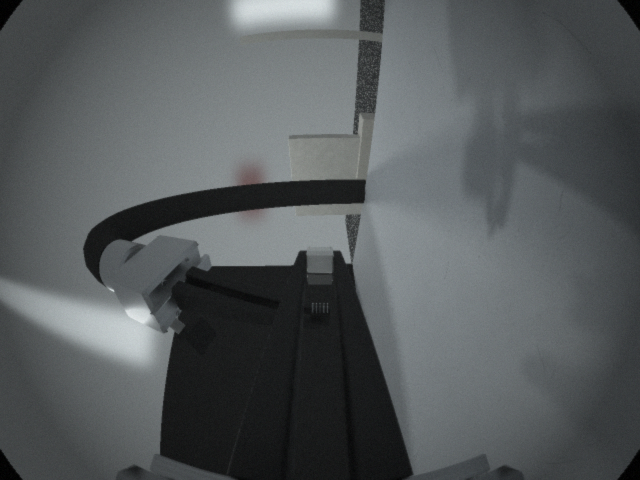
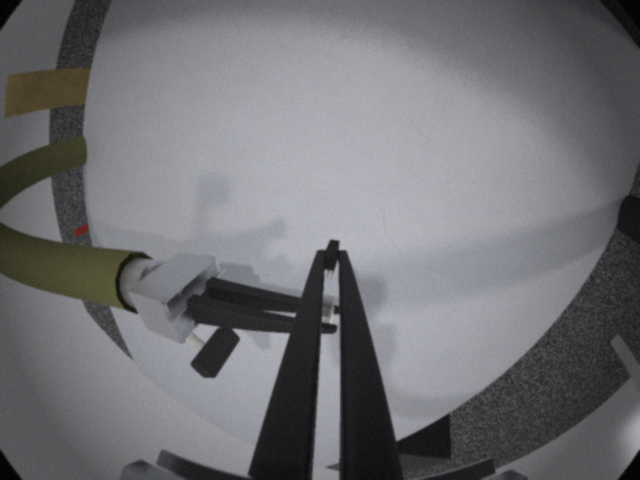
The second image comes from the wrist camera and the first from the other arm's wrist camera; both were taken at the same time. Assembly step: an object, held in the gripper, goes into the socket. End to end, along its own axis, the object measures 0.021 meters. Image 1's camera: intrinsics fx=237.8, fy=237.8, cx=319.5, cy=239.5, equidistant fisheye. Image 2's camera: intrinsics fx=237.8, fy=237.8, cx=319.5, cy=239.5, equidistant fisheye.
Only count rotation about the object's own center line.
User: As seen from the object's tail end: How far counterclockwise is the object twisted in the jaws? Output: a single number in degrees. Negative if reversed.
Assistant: -10
